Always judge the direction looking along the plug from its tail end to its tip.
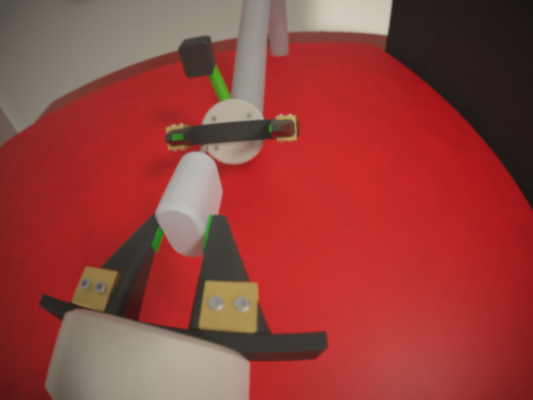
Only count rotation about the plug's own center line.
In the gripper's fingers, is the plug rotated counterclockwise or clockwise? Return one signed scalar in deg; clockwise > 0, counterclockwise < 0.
-4.6
